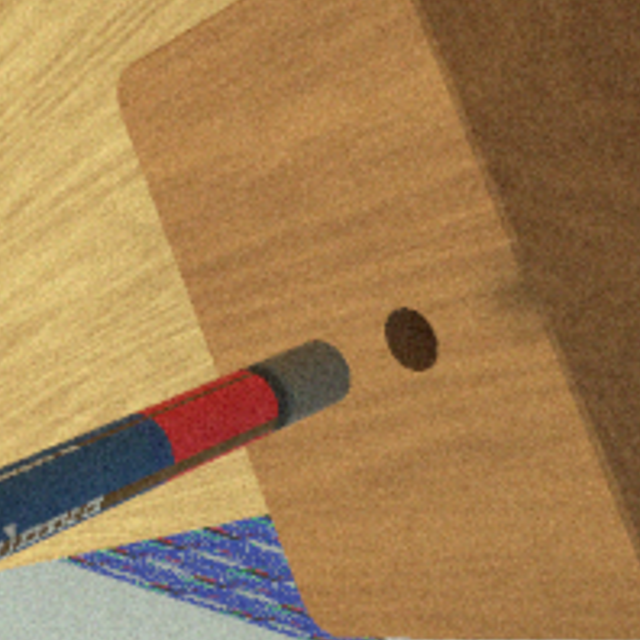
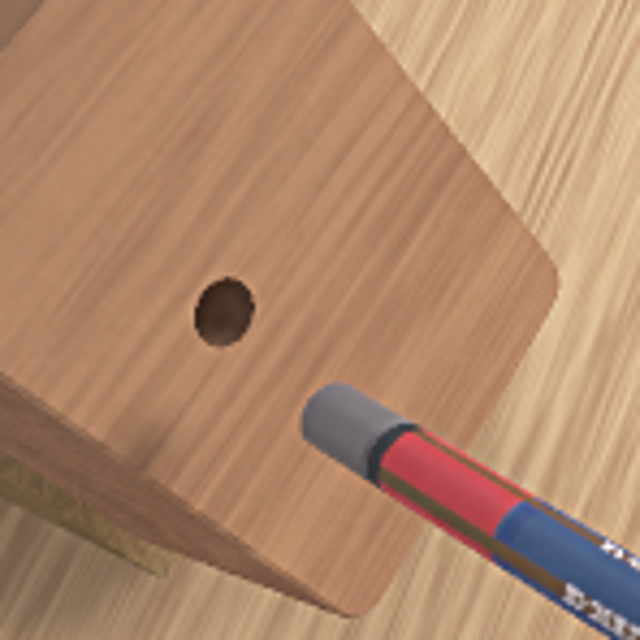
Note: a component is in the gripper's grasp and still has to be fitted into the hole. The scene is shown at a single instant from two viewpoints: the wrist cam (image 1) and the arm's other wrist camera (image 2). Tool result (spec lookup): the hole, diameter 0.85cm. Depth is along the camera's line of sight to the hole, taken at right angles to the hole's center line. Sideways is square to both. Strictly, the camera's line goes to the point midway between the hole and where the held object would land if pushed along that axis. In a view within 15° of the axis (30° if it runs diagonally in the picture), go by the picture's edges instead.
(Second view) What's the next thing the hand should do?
Tilt the component's rear end 10 degrees toward the top of the picture and 3 degrees away from the viewer, pivoting on its leading end. Shift the component 7.8 mm toward the top of the picture and 1.4 mm away from the viewer. Then slide it straight in.
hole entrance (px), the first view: x=411, y=339
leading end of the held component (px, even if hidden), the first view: x=326, y=370
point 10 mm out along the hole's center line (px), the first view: x=356, y=362
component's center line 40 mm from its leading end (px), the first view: x=96, y=470
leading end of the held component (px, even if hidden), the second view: x=325, y=411
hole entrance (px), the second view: x=224, y=312
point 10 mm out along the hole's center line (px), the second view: x=282, y=327
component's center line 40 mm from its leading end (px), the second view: x=571, y=565
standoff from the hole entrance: 22.1 mm
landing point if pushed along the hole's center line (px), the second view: x=194, y=372
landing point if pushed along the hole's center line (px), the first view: x=452, y=318
